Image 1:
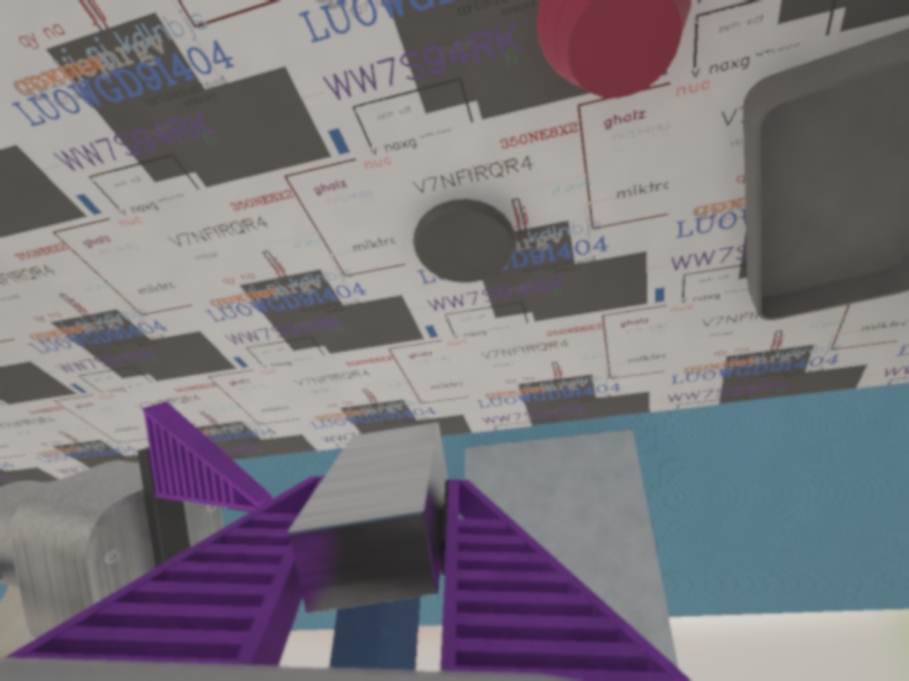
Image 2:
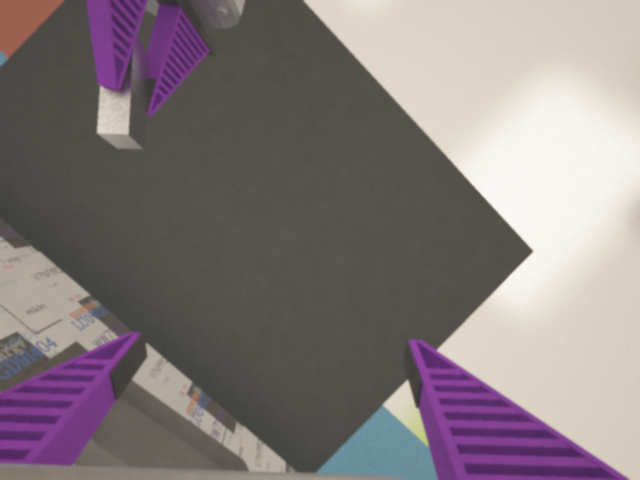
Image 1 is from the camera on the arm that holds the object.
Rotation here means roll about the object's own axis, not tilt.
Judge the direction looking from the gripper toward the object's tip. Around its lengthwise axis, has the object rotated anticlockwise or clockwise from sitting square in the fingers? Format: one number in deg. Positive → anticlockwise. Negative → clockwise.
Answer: 11
